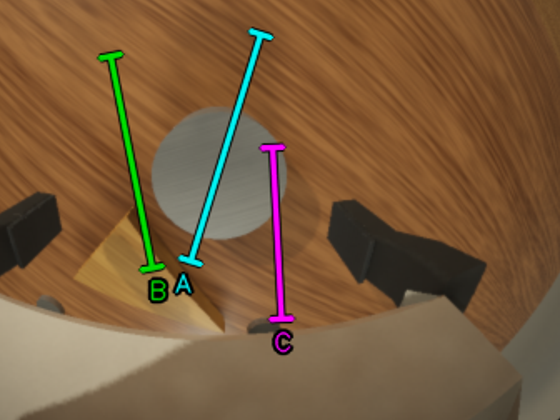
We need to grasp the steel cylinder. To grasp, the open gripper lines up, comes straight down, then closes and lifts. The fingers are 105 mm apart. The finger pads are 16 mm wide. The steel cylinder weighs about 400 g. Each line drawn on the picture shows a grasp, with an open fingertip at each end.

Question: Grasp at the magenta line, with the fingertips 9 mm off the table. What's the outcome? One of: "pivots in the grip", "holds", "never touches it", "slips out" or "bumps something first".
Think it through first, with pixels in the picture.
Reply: Open fingertips: (272, 147) and (281, 318)
Way in: a finger hits the steel cylinder at (260, 155).
Answer: bumps something first
